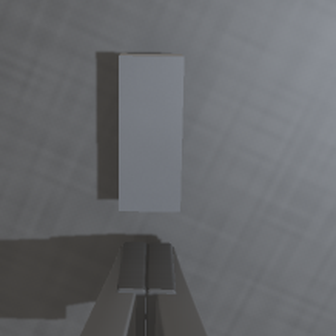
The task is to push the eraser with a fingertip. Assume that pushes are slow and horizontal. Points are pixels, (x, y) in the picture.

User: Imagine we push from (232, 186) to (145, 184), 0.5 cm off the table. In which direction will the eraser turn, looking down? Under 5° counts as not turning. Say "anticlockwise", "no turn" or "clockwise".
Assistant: clockwise
